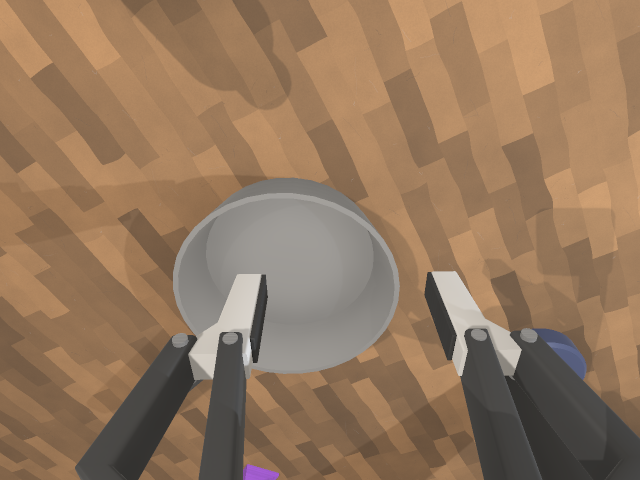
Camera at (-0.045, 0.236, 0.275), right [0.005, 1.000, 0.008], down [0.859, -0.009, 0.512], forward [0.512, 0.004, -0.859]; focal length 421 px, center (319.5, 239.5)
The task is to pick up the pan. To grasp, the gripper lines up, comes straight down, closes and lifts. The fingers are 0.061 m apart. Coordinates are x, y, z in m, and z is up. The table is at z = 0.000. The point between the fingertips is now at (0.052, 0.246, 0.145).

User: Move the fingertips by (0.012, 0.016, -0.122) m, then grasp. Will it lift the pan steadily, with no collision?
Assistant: No
